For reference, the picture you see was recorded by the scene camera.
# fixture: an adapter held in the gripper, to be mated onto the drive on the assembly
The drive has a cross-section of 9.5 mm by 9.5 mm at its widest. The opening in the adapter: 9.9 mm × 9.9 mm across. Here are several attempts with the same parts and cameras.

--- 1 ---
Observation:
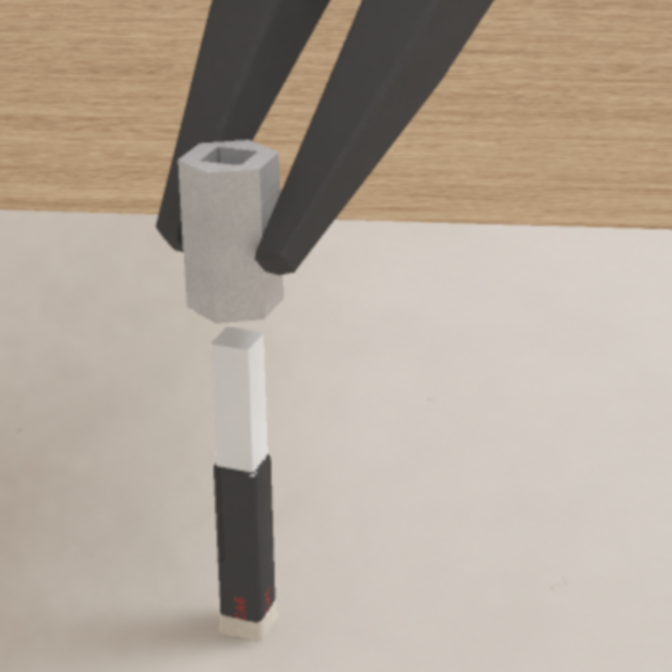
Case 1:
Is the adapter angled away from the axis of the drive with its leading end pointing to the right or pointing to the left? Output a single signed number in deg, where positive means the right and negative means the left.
0
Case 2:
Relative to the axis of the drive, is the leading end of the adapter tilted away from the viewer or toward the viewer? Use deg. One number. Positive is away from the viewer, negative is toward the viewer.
-1
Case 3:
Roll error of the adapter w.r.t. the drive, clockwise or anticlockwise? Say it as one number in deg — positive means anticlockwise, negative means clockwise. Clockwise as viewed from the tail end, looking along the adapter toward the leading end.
0
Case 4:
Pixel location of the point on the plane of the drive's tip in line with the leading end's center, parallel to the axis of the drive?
[237, 338]
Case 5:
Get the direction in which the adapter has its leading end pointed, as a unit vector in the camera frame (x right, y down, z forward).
[0.01, 0.93, 0.36]

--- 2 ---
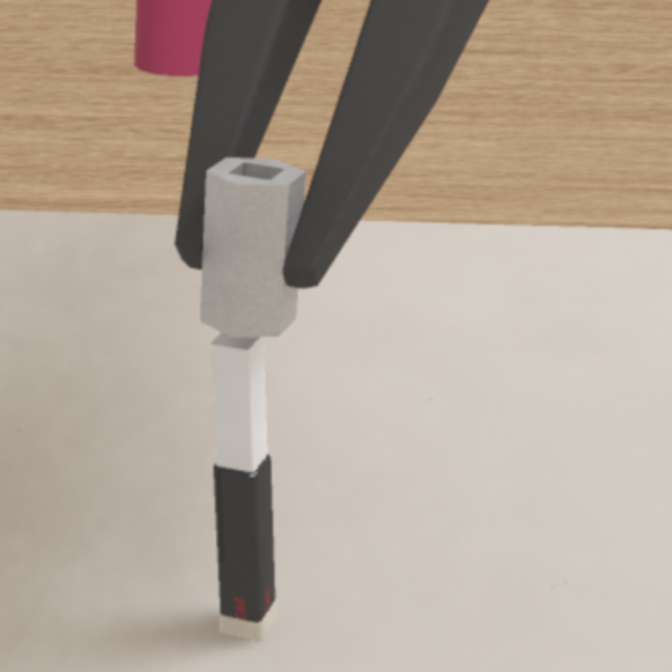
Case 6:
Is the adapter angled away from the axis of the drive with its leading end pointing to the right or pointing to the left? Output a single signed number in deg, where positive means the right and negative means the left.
-5
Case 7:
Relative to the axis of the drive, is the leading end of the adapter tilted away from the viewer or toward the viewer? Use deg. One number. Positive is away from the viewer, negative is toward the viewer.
-3
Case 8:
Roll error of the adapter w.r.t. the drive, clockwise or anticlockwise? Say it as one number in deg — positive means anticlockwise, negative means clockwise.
2
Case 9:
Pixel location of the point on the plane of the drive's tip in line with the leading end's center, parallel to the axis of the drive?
[249, 340]
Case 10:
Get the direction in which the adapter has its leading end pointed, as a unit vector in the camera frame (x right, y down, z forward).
[-0.07, 0.95, 0.31]
